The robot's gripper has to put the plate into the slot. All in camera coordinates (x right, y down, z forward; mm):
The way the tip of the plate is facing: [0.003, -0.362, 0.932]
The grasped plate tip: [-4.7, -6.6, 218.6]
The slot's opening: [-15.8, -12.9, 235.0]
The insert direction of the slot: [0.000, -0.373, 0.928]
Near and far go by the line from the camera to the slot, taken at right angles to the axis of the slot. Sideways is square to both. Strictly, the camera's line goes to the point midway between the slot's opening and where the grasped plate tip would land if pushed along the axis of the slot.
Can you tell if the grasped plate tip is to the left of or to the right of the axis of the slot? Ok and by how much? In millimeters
11.0 mm right
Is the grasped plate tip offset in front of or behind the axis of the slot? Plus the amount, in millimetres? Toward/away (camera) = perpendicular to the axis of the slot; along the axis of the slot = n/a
1.7 mm in front
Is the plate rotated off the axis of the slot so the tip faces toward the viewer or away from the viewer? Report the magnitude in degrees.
0.6° away
